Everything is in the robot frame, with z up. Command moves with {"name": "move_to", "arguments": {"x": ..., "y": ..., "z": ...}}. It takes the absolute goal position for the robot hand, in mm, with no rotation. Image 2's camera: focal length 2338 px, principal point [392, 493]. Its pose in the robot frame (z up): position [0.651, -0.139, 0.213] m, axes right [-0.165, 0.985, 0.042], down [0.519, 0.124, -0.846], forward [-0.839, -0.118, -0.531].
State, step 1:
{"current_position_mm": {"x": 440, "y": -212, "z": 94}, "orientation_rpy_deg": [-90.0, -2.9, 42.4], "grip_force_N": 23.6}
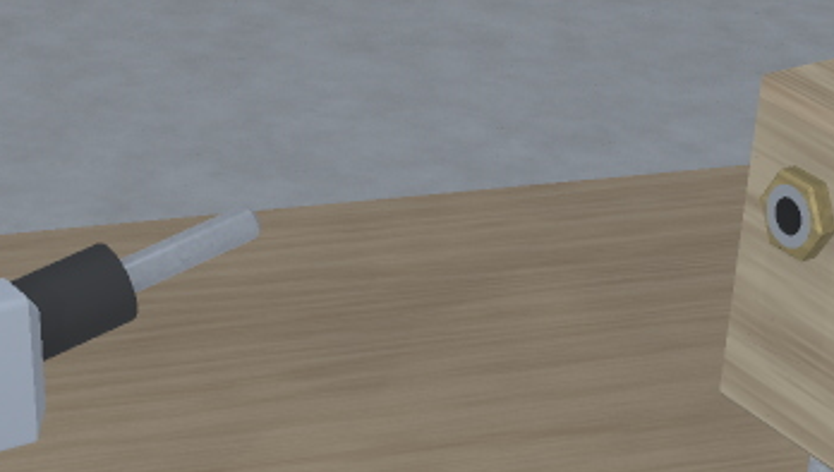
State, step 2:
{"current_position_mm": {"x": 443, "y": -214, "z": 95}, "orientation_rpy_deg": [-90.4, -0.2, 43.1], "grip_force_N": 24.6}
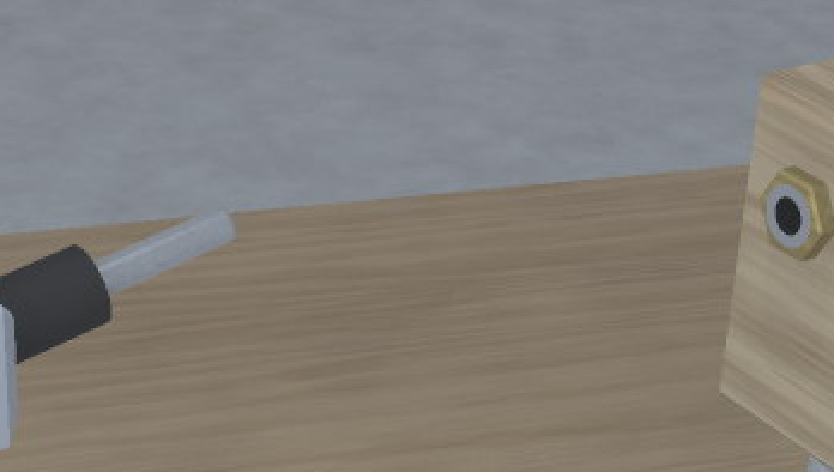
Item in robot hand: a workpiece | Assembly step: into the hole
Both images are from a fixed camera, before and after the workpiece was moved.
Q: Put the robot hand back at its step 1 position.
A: {"name": "move_to", "arguments": {"x": 440, "y": -212, "z": 94}}
